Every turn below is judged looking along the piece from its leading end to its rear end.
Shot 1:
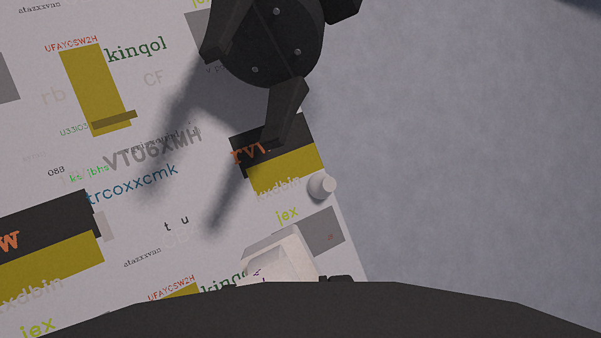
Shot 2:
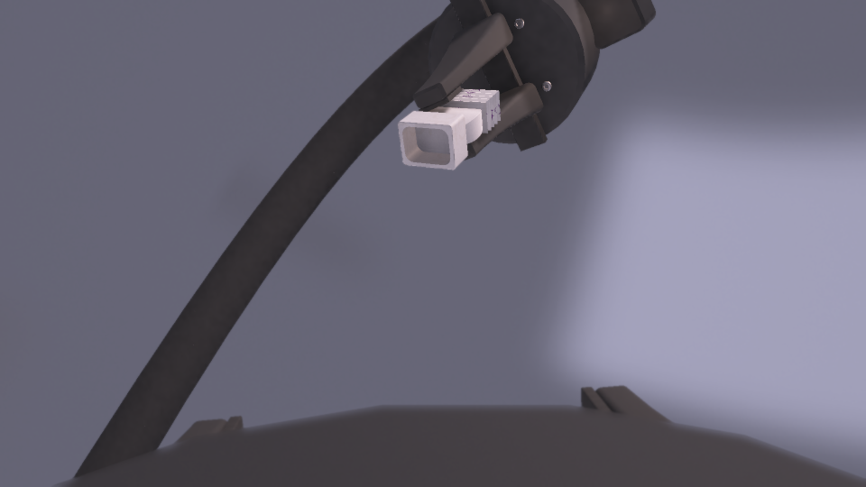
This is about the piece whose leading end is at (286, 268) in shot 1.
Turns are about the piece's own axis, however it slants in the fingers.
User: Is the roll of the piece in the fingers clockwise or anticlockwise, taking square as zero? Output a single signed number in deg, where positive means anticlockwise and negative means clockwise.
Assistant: -23
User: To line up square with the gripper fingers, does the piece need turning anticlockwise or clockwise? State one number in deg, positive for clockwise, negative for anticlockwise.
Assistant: -23
